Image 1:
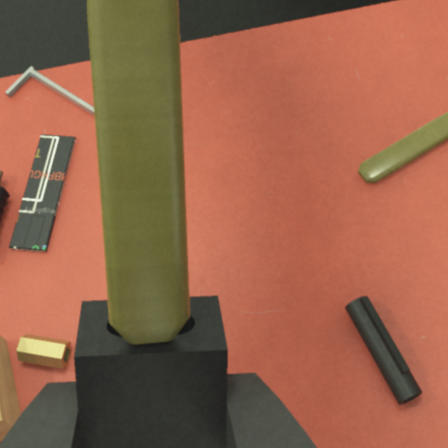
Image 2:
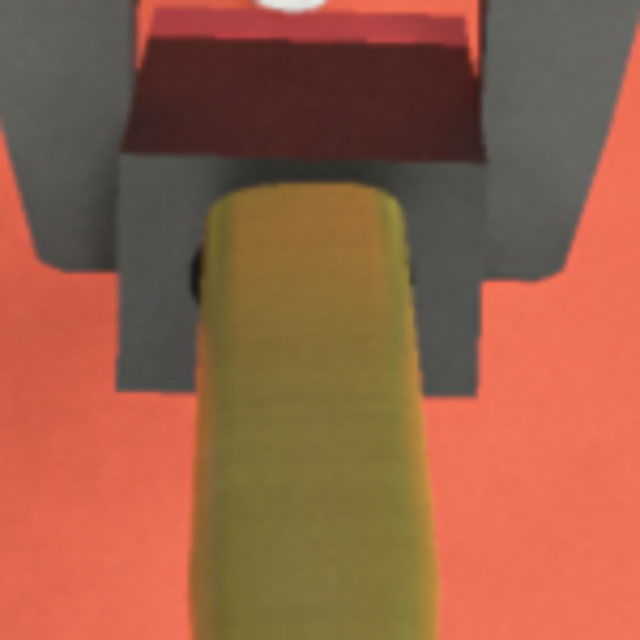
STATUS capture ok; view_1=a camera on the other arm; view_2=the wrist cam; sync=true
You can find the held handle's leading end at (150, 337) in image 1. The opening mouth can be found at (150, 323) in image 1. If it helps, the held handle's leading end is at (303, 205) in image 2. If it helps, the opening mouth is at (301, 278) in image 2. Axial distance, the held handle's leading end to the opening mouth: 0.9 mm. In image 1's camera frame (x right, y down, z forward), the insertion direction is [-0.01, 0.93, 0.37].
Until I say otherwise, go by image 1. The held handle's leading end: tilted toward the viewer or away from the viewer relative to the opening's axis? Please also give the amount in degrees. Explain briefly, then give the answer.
Leading end at (150, 337)
50 mm back along its center line: (135, 57)
If it were straight, that would be at (143, 63)
The difference has a component of 6.9 px away from the viewer
At about 1.46 px/mm, that's 6.9 / 1.46 = 4.7 mm
Its tail end leans asin(4.7 / 50) = 5° that way, so its leading end points toward the viewer
So: toward, 5°
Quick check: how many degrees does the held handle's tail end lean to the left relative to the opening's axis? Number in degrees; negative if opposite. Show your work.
Leading end at (150, 337)
50 mm back along its center line: (135, 57)
If it were straight, that would be at (143, 63)
The difference has a component of 7.6 px to the left
At about 6.4 px/mm, that's 7.6 / 6.4 = 1.2 mm
Its tail end leans asin(1.2 / 50) = 1° that way, so its leading end points to the right
So: 1
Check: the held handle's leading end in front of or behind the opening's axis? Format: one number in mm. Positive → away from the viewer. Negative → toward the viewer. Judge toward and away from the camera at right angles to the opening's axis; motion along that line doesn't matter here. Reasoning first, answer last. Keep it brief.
Image 1: leading end at (150, 337), opening at (150, 323)
Image 2: leading end at (303, 205), opening at (301, 278)
Let g be the gap along the axis, d the offset away from image 1's camera, and s the offset to the right in image 1
s ≈ -0.1 mm
In image 1 it looks -2.5 mm out along the axis: 0.84 g + 0.55 d = -2.5
In image 2 it looks -5.3 mm out along the axis: 0.31 g + 0.95 d + 0.01 s = -5.3
Solving: g = 0.9 mm, d = -5.9 mm
So: -5.9
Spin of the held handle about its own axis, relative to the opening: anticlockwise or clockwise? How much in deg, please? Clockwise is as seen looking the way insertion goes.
anticlockwise, 3°
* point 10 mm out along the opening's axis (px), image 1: (149, 277)
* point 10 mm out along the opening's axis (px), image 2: (299, 322)
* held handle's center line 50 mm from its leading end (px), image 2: (312, 528)
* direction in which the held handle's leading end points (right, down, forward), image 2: [-0.09, -0.33, 0.94]
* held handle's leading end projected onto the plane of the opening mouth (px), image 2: (303, 202)
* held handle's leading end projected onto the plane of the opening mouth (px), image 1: (151, 342)
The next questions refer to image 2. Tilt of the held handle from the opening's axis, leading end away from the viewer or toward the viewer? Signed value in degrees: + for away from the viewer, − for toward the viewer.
-5
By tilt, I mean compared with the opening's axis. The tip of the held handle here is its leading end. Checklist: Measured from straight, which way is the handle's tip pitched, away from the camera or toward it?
The tip is pitched 5° toward the camera.
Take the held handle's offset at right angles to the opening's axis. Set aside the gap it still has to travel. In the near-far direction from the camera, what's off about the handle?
It's too near the camera.
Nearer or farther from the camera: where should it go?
farther
